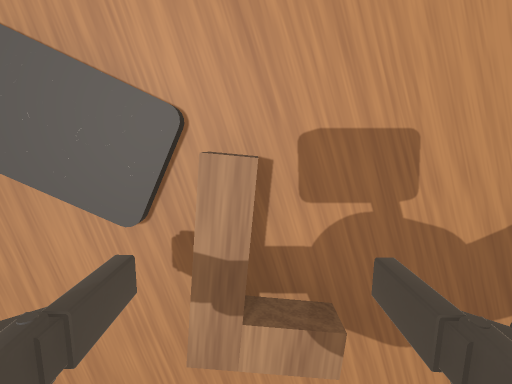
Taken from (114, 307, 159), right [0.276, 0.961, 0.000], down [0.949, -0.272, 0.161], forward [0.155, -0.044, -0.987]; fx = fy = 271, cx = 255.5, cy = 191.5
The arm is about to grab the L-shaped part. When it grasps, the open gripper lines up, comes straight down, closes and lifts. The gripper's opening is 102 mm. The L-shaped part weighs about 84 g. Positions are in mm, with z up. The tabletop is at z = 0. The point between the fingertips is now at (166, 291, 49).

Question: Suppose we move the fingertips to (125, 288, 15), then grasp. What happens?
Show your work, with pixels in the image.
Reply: Open fingertips: (132, 177) and (323, 179)
Their height above the table: 15 mm
Way in: clear.
The fingers overlap it by 14 mm from their tips.
Width at the pads: 28 mm
Once gripped, the pads press on it head-on.
Weight: about 84 g
Center of mass: (245, 283), 61 mm horizontally from the middle of where it's gripped
The pads can hold that.
Answer: It's held firmly, and lifts cleanly.
